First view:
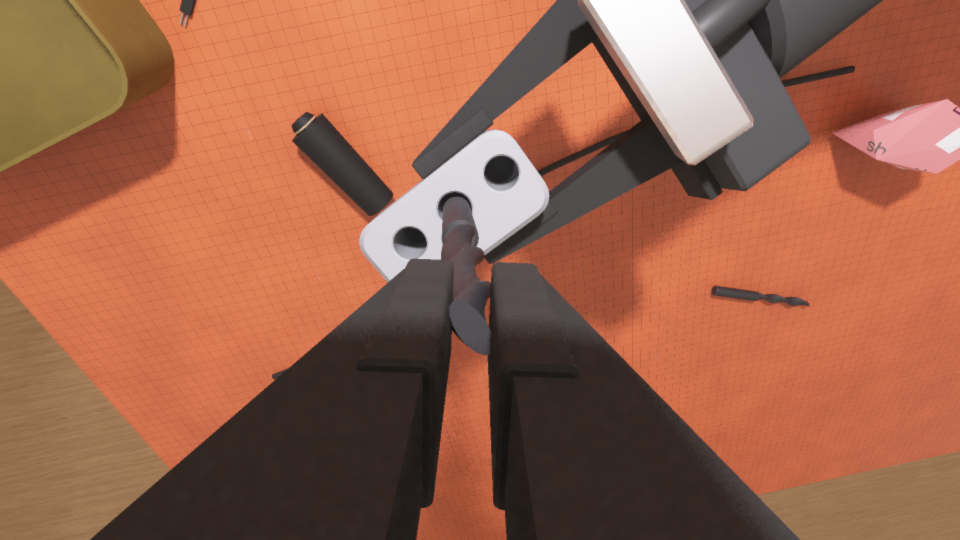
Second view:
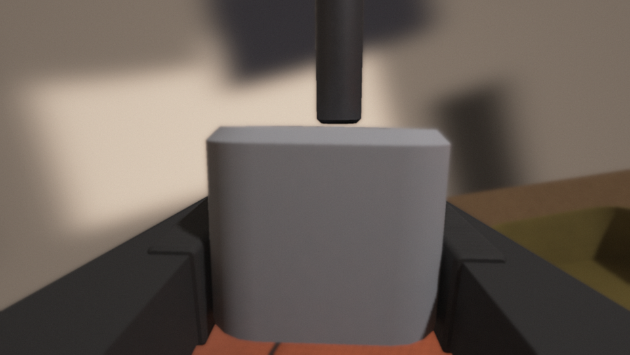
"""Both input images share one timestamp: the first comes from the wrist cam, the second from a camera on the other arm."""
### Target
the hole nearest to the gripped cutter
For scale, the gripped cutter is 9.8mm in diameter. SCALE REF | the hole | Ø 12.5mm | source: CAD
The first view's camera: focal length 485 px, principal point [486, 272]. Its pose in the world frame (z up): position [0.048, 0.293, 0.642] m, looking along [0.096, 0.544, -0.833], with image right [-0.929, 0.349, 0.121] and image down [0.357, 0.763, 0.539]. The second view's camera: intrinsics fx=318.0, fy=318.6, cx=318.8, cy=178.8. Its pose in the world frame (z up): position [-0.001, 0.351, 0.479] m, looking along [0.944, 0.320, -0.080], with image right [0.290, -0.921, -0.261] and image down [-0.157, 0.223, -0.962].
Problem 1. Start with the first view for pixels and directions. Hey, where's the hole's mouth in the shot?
[454, 209]

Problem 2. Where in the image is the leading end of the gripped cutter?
[456, 210]

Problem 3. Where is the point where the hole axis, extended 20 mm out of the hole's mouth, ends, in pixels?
[451, 220]

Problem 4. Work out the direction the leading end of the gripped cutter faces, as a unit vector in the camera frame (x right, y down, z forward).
[-0.08, -0.28, 0.96]

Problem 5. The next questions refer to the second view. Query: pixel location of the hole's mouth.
[340, 126]

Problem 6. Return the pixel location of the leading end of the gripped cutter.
[338, 123]

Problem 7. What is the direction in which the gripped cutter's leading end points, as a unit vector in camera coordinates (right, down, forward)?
[0.01, 0.97, 0.23]

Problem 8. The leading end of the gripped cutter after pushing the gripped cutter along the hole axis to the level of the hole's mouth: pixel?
[338, 126]

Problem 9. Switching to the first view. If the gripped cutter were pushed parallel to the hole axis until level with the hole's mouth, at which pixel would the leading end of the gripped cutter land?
[456, 209]

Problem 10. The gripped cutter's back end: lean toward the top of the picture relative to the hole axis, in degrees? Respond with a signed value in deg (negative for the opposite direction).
1

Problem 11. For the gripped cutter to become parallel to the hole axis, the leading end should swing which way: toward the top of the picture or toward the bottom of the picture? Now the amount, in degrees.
Up, 1 deg

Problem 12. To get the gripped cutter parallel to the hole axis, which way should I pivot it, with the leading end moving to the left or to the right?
Right

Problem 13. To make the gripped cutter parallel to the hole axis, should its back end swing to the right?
No
